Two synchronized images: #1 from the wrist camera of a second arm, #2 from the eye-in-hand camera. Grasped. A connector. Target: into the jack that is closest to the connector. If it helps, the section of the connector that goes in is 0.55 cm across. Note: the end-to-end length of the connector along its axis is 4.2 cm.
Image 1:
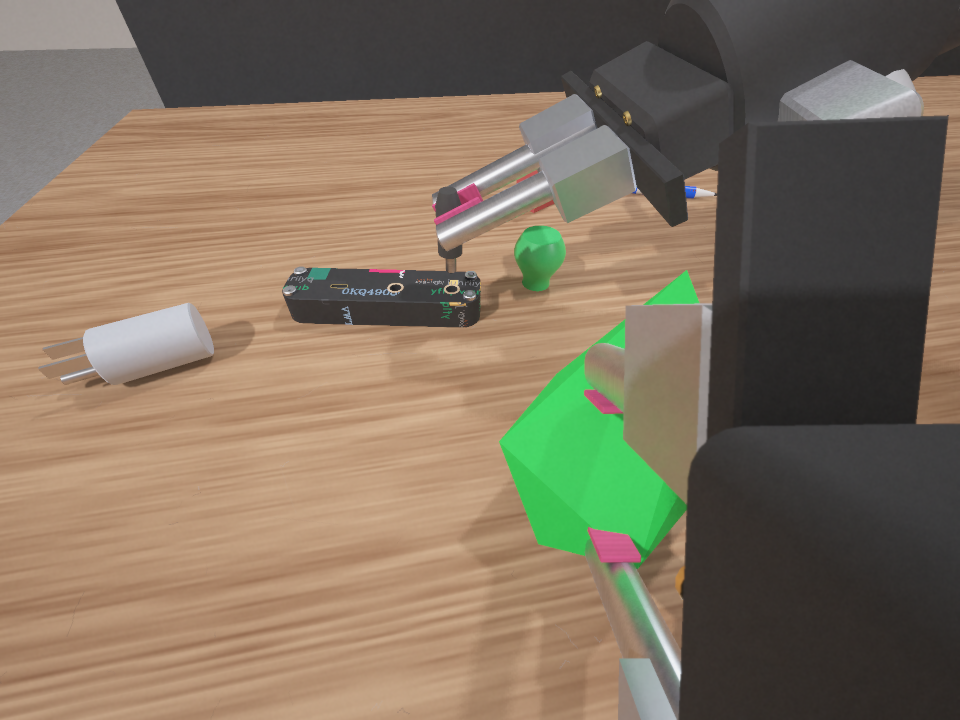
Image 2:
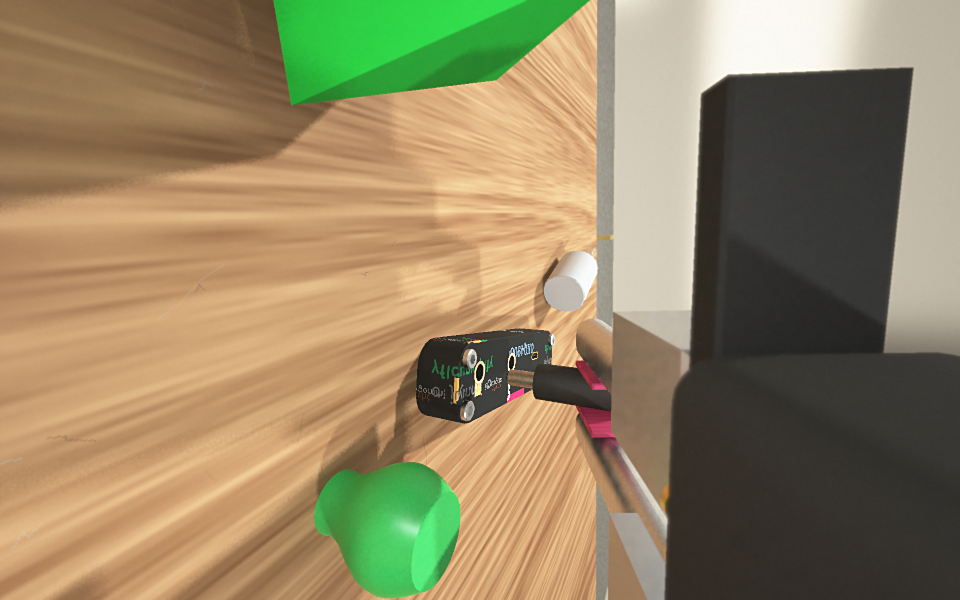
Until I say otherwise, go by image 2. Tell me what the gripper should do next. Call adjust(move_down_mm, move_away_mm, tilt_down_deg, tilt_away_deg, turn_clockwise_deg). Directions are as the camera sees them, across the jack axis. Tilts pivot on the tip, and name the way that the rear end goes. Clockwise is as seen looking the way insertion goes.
adjust(0.0, 0.1, 0, 0, 0)
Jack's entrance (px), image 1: (451, 289)
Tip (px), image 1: (451, 271)
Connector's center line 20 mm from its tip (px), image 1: (449, 235)
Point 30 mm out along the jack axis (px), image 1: (449, 238)
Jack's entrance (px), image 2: (479, 372)
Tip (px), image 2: (508, 376)
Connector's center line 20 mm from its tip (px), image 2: (565, 384)
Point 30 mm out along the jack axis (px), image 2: (561, 384)
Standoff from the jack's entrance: 11.3 mm
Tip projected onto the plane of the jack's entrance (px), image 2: (479, 372)
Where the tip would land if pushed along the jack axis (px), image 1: (452, 289)
